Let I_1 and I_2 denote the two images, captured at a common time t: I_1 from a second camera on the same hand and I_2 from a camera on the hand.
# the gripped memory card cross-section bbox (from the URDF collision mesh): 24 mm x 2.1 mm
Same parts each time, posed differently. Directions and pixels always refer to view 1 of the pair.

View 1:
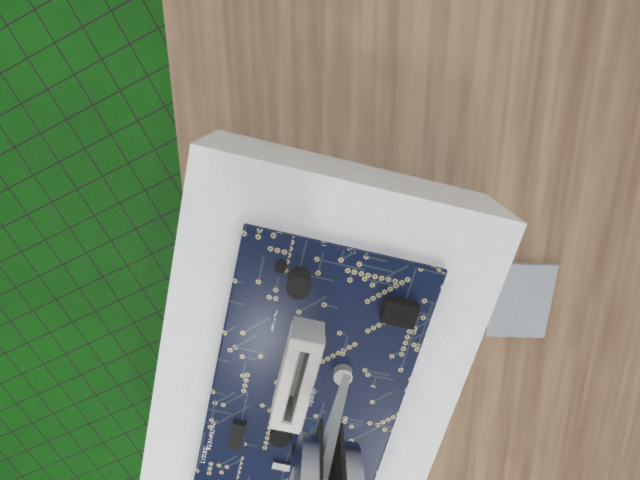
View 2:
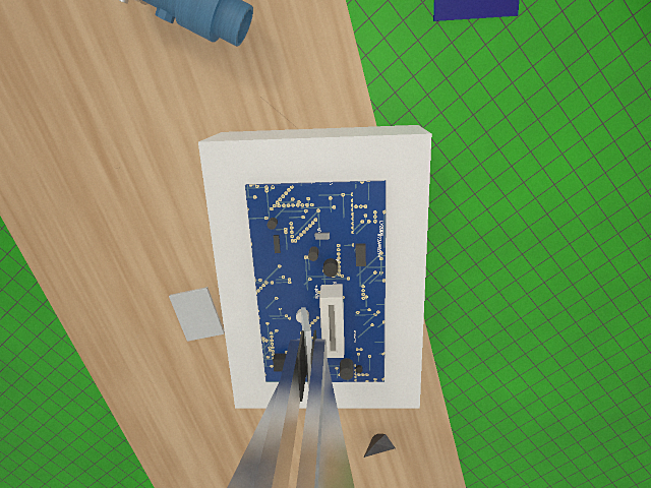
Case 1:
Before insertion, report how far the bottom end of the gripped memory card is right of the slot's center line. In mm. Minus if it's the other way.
12
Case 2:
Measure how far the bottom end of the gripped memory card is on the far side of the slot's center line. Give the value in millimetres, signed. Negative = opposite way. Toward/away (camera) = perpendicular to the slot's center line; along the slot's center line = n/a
3
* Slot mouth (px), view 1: (295, 389)

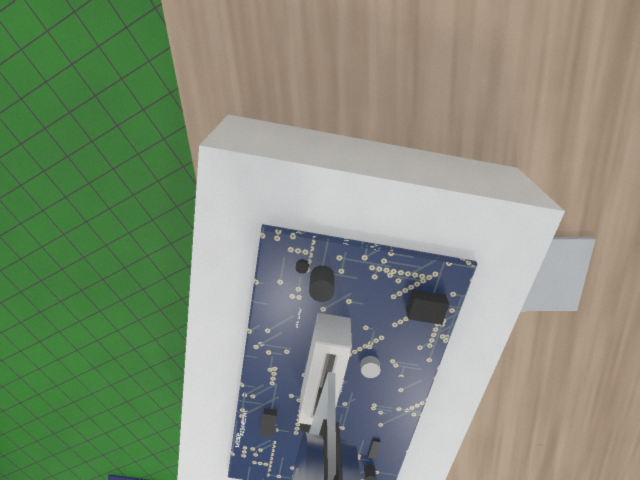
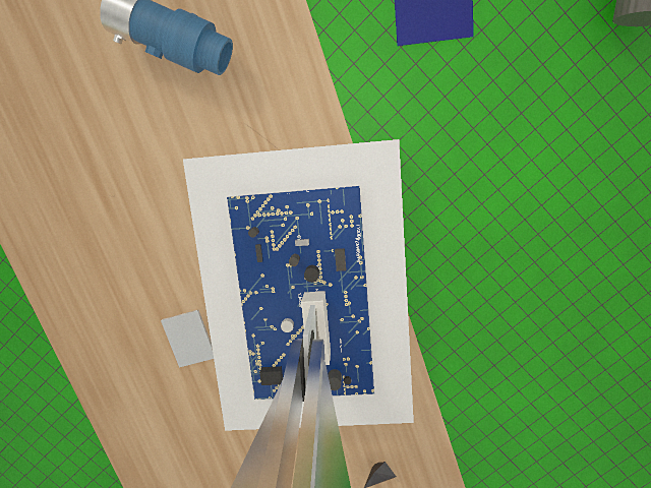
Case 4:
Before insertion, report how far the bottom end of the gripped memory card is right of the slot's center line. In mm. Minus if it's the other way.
0
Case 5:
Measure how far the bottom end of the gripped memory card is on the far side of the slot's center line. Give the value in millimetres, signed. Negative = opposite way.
3
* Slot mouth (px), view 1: (323, 387)

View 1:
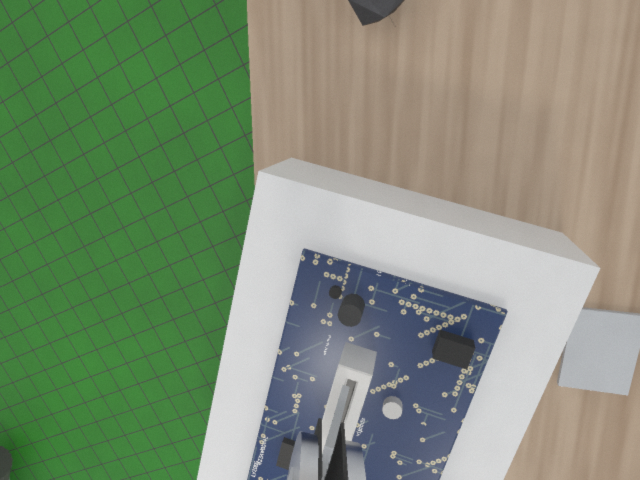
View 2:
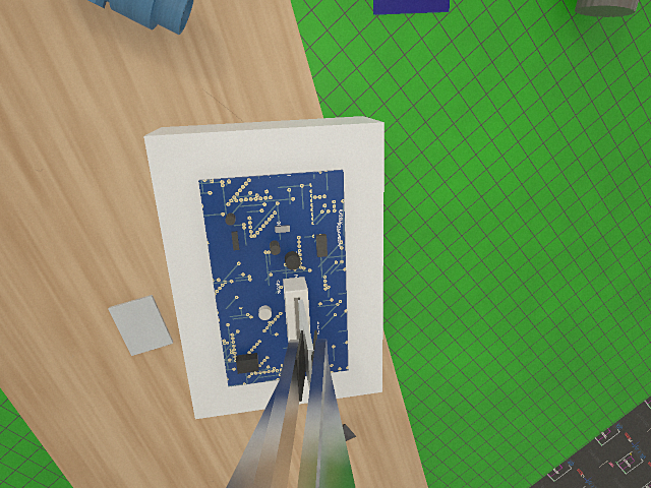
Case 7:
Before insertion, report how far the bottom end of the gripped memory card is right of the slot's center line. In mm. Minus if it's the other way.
-1
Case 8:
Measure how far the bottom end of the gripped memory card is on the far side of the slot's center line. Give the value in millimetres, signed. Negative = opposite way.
1
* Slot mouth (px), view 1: (341, 415)

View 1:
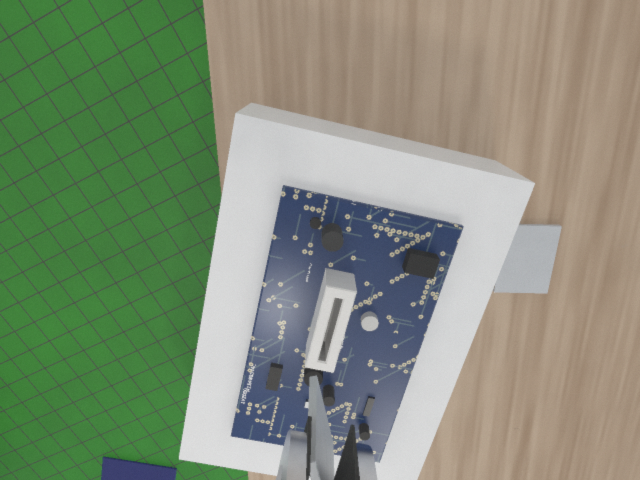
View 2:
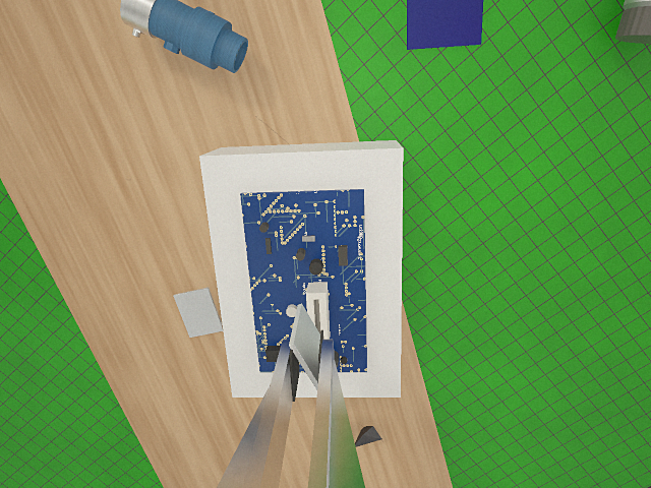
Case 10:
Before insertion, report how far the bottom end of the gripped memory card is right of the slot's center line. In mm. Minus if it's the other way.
-3
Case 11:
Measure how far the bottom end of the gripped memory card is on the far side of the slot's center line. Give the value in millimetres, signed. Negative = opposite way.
11
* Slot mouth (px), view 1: (330, 331)

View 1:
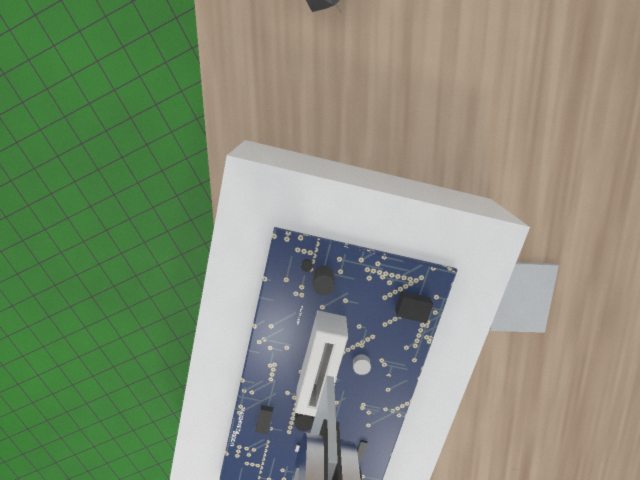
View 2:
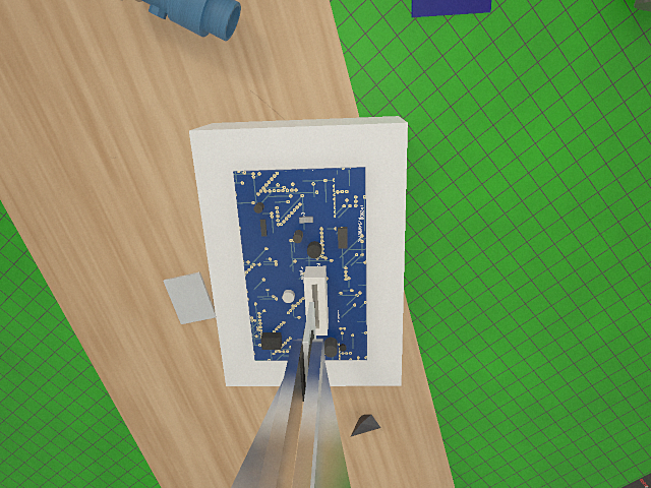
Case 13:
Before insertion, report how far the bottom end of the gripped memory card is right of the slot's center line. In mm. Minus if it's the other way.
0
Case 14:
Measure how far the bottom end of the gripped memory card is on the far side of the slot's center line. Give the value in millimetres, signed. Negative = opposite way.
0
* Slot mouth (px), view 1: (320, 376)

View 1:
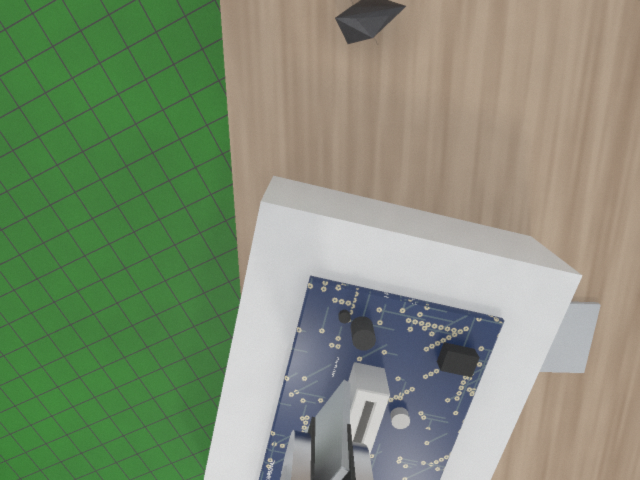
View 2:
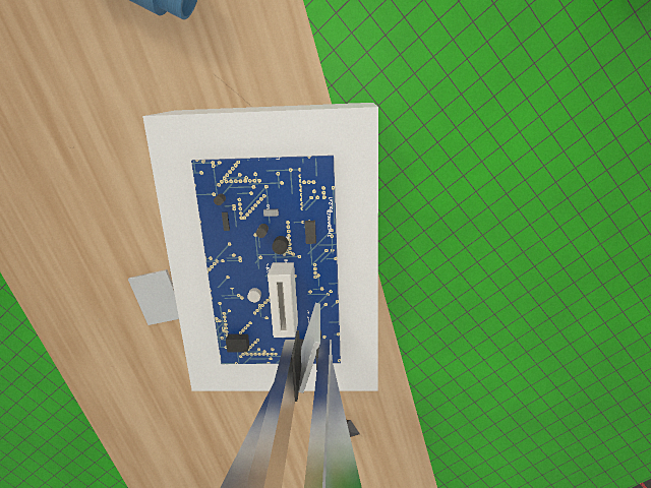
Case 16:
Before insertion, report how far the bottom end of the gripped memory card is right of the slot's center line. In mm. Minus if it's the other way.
-10
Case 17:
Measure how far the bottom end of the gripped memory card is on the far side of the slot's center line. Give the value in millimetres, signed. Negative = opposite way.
-12
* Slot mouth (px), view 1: (359, 435)
